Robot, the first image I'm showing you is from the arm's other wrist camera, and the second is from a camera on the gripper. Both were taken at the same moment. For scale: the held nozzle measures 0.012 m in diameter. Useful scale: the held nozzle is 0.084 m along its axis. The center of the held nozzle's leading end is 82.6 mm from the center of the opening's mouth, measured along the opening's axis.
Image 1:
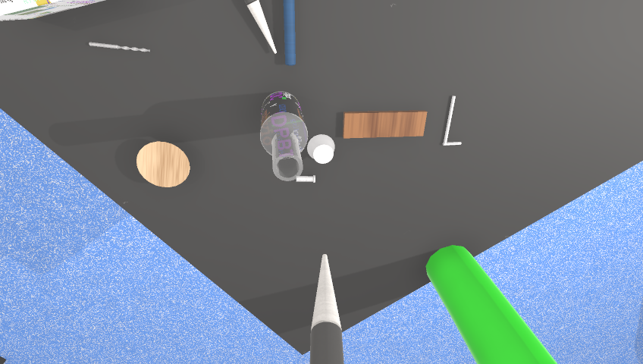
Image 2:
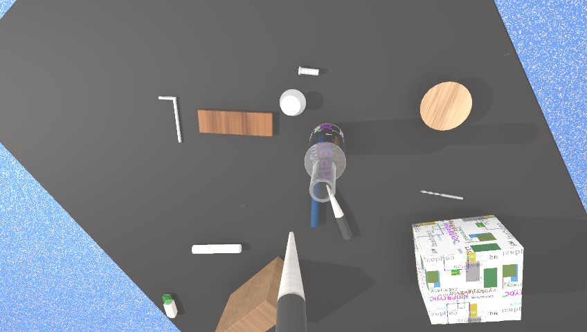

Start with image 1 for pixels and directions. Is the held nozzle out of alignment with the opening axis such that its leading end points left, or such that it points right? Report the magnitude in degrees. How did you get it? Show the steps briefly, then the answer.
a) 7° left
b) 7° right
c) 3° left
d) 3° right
Leading end at [324, 256]
50 mm back along its center line: [326, 336]
If it were straight, that would be at [343, 340]
The difference has a component of 16.2 px left
At about 2.62 px/mm, that's 16.2 / 2.62 = 6.2 mm
Its rear end leans asin(6.2 / 50) = 7° that way, so its leading end points right
Answer: b

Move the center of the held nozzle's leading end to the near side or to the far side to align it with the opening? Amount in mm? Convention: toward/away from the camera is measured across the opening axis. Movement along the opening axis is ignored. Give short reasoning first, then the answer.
Image 1: leading end at [324, 256], opening at [287, 167]
Image 2: leading end at [291, 233], opening at [322, 190]
Let g be the gap along the axis, d the offset away from image 1's camera, and s the offset to the right in image 1
s ≈ 12.6 mm
In image 1 it looks 47.0 mm out along the axis: 0.42 g + 0.9 d - 0.06 s = 47.0
In image 2 it looks 25.7 mm out along the axis: 0.44 g - 0.89 d + 0.16 s = 25.7
Solving: g = 82.9 mm, d = 14.4 mm
Answer: near side, 14.4 mm

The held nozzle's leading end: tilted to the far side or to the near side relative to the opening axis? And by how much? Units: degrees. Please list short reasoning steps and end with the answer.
If it were straight, the held nozzle would be seen about 41° from end-on
It's seen about 37° from end-on
Its rear end leans 41 - 37 = 4° to the near side, so its leading end points to the far side
Answer: far side, 4°
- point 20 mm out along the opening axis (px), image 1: [289, 180]
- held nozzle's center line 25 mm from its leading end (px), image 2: [291, 264]
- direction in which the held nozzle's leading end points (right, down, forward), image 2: [0.00, -0.42, 0.91]
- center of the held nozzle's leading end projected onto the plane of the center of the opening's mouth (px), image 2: [305, 175]
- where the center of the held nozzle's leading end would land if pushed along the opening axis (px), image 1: [308, 182]
